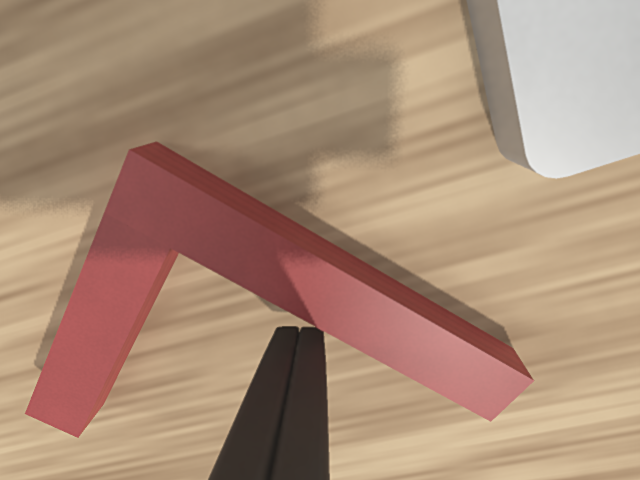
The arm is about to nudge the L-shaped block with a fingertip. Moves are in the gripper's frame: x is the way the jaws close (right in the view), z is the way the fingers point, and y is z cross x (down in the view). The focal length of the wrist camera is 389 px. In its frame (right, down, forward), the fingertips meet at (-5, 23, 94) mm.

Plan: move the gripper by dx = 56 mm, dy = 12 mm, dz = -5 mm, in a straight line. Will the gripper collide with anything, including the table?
Yes

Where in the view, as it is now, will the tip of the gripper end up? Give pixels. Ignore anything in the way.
(536, 396)

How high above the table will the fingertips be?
12 mm

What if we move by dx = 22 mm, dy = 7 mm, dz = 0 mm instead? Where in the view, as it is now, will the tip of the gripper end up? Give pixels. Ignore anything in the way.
(390, 360)
